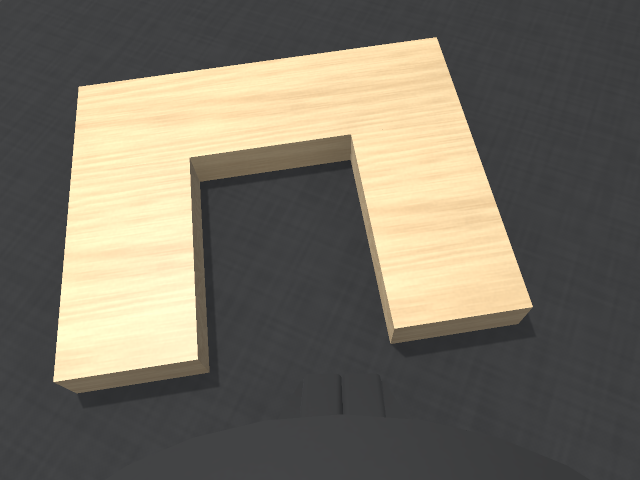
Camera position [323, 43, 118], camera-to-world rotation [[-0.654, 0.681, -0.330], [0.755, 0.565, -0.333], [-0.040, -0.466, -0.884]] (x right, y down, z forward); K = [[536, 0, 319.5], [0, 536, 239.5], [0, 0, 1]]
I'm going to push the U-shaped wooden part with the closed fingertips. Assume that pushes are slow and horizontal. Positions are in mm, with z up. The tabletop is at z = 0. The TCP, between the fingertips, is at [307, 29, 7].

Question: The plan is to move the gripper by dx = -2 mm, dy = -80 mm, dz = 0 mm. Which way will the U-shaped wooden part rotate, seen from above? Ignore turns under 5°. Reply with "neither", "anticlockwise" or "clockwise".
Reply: clockwise

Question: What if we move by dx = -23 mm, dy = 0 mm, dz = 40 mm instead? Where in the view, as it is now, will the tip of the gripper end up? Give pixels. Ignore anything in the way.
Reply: [439, 230]
